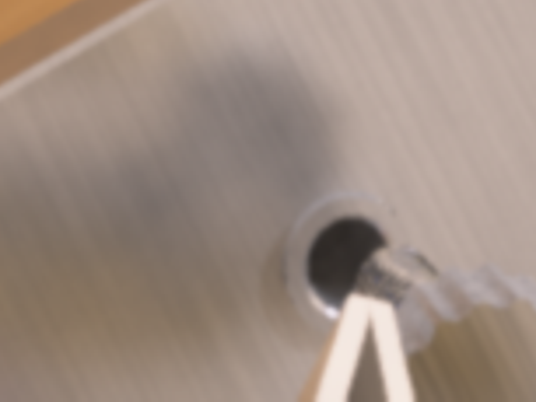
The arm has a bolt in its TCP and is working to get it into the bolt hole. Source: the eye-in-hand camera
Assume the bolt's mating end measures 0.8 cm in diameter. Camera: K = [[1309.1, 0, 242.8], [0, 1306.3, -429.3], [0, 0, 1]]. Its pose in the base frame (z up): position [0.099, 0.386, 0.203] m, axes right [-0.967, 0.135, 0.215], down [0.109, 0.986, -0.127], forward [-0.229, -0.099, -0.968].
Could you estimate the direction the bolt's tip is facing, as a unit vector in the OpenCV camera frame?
[-0.17, 0.14, 0.97]
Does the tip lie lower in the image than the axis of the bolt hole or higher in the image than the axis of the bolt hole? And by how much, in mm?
higher, 3.5 mm
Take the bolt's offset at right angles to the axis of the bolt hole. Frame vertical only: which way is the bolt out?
Toward the top
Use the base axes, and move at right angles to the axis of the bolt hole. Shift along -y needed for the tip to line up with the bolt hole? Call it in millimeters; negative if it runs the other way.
-3.5
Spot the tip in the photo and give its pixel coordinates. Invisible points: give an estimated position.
(395, 288)
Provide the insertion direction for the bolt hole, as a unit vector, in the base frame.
[0.00, 0.00, -1.00]
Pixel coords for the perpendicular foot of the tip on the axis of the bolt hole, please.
(397, 328)
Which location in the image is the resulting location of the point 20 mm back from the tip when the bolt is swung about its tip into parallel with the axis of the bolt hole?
(479, 391)
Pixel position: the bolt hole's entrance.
(350, 266)
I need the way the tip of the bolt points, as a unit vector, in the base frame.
[-0.04, 0.02, -1.00]
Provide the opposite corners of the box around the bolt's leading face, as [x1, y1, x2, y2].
[355, 244, 434, 332]
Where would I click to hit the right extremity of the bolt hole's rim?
(392, 262)
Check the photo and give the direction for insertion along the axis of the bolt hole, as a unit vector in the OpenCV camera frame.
[-0.22, 0.13, 0.97]
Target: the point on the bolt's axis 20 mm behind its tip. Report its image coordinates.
(468, 388)
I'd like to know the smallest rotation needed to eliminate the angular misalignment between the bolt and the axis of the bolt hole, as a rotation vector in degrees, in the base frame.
[-1, -2, 0]
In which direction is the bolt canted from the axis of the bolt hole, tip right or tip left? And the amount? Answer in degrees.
right, 2°
